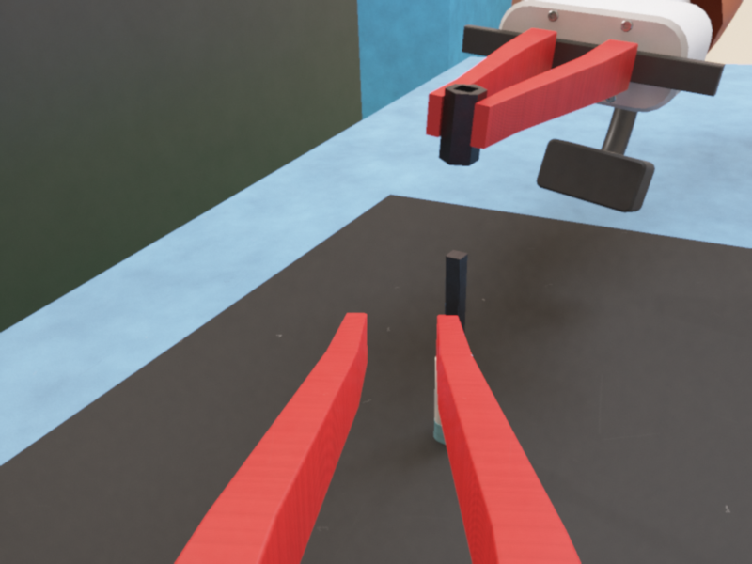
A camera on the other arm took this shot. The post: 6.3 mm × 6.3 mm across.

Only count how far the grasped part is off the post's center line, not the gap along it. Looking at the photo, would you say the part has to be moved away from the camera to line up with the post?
Yes

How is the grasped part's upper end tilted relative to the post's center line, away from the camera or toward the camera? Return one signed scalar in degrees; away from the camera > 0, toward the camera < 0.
-4.1

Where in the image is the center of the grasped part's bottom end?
(458, 159)

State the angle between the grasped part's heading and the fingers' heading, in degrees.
90.0 deg

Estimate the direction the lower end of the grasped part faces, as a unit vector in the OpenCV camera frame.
[-0.03, 0.85, 0.53]

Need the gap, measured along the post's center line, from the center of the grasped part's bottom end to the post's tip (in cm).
3.77 cm

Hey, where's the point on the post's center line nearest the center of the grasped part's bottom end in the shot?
(459, 157)

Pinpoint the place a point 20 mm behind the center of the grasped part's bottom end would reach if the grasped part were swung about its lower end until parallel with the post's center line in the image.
(460, 101)
